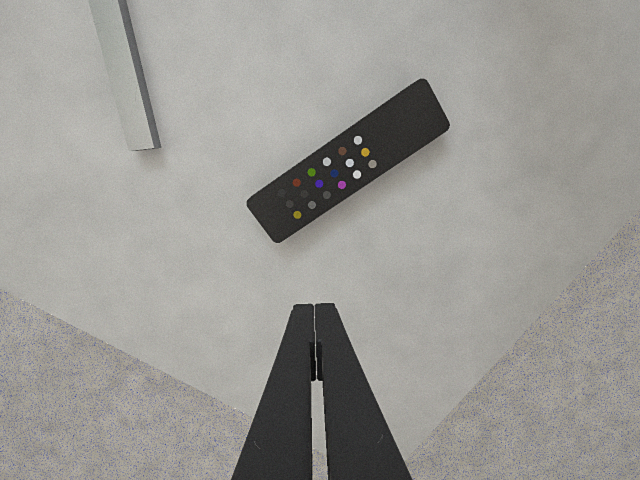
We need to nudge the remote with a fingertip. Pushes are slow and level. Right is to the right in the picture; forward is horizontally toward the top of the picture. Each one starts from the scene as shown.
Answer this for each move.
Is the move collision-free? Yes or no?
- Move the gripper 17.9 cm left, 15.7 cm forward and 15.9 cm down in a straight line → Yes
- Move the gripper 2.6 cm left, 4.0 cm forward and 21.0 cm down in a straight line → No
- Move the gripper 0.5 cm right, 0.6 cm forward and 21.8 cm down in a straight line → No
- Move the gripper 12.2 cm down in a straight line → Yes
